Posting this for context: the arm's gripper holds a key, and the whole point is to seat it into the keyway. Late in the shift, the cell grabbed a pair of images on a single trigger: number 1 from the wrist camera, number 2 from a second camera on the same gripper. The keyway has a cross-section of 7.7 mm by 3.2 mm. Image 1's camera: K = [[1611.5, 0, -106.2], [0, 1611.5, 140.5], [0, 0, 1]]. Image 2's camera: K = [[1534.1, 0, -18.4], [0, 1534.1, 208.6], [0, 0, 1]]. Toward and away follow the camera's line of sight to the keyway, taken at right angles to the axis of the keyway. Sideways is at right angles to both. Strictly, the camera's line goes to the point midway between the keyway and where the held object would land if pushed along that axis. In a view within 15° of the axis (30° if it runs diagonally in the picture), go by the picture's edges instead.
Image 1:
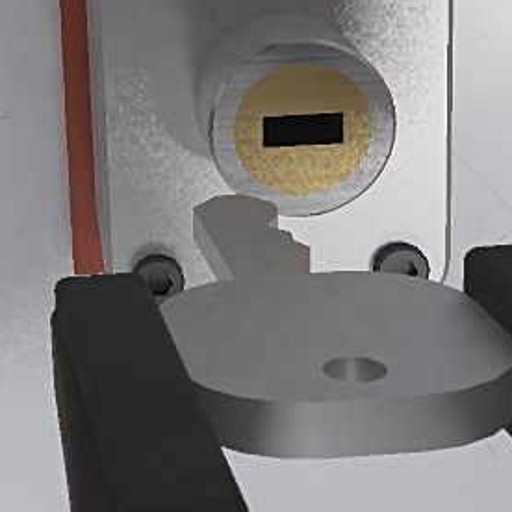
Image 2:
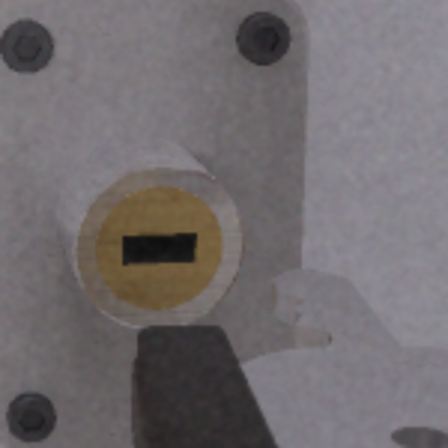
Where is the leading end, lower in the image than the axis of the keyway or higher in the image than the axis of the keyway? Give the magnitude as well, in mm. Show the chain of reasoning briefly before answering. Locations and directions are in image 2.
Leading end at [300, 283], keyway at [159, 248]
Gap along the axis ≈ 18.7 mm
Pushed straight in, it lands at [249, 228]
Its miss has a component of 18.4 px up in the image
Scale that way ≈ 9.31 px/mm
Offset = 18.4 / 9.31 = 2.0 mm
So: higher, 2.0 mm

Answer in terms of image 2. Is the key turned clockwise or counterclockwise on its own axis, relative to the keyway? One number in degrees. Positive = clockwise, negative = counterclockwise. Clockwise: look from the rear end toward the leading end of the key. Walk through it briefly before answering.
Across its leading end, its midline runs from [288, 284] to [312, 283]
Matched to the keyway, that would run from [288, 284] to [312, 283]
So it's rolled about 0°
So: 0

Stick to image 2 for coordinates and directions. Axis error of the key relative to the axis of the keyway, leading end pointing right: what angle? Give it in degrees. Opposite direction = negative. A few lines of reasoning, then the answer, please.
Leading end at [300, 283]
30 mm back along its center line: [383, 409]
If it were straight, that would be at [415, 409]
The difference has a component of 31.4 px left
At about 13.43 px/mm, that's 31.4 / 13.43 = 2.3 mm
Its rear end leans asin(2.3 / 30) = 4° that way, so its leading end points right
So: 4
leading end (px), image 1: [228, 210]
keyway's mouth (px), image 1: [302, 130]
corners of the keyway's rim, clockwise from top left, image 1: [262, 116], [342, 112], [342, 143], [262, 147]
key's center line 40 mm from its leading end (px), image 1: [356, 399]
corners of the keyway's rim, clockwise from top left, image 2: [122, 235], [196, 232], [196, 261], [122, 265]
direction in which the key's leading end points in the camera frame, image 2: [0.00, -0.26, 0.97]
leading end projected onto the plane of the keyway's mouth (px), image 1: [205, 152]
